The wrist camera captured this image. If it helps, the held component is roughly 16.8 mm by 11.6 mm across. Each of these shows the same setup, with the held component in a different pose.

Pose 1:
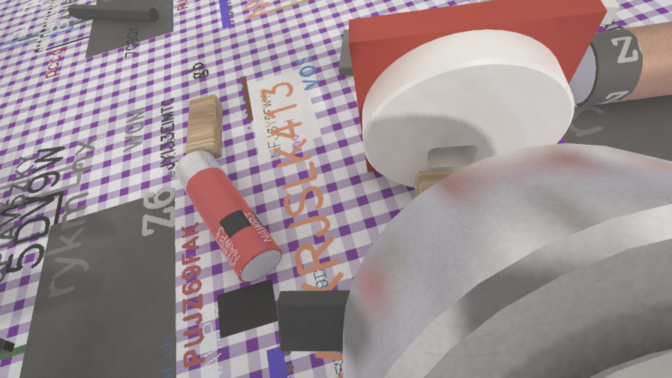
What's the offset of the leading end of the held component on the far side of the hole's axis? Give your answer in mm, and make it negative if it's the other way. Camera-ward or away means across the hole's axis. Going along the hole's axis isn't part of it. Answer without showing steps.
12.7
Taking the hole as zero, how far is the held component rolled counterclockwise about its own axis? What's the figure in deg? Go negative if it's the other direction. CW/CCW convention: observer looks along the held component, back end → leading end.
-6
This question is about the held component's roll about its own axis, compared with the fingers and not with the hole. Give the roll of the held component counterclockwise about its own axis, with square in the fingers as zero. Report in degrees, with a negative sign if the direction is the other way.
2
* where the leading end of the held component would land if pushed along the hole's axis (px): [434, 176]

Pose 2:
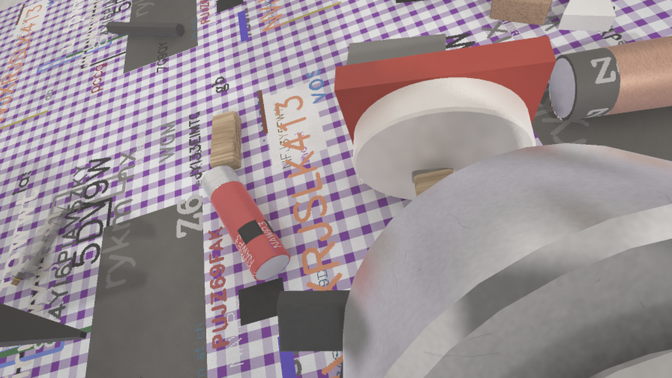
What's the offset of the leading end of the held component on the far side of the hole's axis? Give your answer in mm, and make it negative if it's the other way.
-6.3
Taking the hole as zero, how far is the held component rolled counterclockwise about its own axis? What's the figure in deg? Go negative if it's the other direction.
7
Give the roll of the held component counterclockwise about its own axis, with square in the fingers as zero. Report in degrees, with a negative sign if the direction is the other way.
19
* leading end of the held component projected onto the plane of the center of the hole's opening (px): [433, 169]
